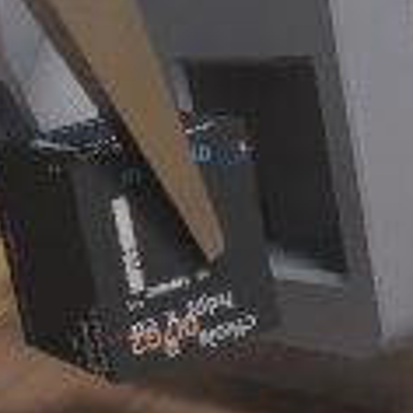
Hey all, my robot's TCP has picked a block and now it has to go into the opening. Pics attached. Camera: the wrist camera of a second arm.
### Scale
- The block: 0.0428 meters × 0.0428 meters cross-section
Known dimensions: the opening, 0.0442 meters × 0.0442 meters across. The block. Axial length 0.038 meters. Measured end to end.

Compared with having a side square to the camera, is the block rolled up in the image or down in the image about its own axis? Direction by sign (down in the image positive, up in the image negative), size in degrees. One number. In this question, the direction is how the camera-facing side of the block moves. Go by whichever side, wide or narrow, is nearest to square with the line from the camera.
15
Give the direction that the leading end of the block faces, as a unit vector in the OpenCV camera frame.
[0.84, -0.30, 0.45]
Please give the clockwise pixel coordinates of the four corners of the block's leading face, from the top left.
[142, 104], [244, 117], [281, 326], [179, 293]
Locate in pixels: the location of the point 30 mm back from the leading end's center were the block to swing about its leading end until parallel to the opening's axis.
[91, 252]
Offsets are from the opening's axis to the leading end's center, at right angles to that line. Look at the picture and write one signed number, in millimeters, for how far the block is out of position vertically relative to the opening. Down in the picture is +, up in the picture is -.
+5.1 mm
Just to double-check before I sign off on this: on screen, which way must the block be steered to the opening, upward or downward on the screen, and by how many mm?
Upward, 5.1 mm
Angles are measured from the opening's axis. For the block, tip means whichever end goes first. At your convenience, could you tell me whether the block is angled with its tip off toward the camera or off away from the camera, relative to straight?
Toward
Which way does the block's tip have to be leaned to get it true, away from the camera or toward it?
Away
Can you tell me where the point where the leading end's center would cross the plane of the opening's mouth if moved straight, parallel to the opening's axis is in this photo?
[264, 192]
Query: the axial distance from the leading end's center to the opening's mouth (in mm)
15.0 mm
